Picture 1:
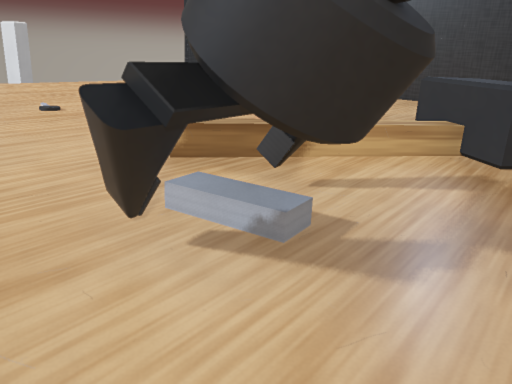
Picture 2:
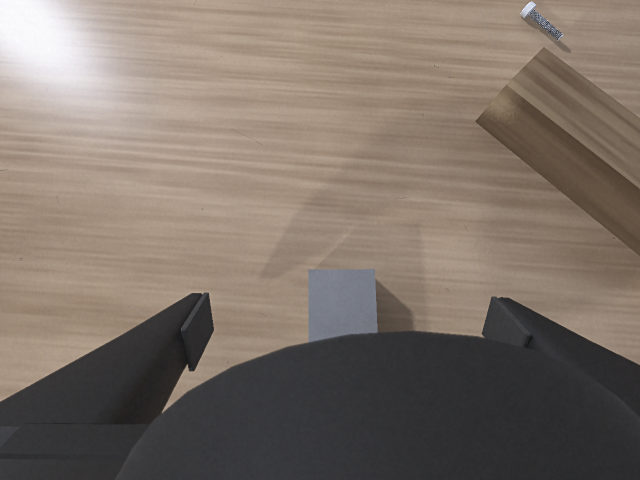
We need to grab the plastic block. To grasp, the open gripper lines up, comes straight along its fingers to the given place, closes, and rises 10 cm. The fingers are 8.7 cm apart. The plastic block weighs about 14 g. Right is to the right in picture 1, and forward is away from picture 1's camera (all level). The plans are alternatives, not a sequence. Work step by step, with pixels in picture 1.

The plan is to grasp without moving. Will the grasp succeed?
Open fingertips: (129, 200) and (265, 158)
Their height above the table: 1.4 cm
Way in: clear.
The fingers overlap it by 0.2 cm from their tips.
Width at the pads: 2.1 cm
Once gripped, the pads press on it head-on.
Weight: about 14 g
Center of mass: (235, 202)
The pads can hold that.
Answer: Yes.

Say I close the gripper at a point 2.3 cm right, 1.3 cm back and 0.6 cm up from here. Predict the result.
Open fingertips: (190, 199) and (314, 154)
Their height above the table: 2.0 cm
Way in: clear.
Between the pads: nothing. They close 0.5 cm short of it.
Answer: The fingers miss it, and close on air.

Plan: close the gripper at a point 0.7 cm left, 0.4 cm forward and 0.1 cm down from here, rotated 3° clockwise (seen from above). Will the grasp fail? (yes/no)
Open fingertips: (109, 197) and (254, 158)
Their height above the table: 1.3 cm
Way in: clear.
The fingers overlap it by 0.3 cm from their tips.
Width at the pads: 2.1 cm
Once gripped, the pads press on it head-on.
Weight: about 14 g
Center of mass: (235, 202)
The pads can hold that.
Answer: no
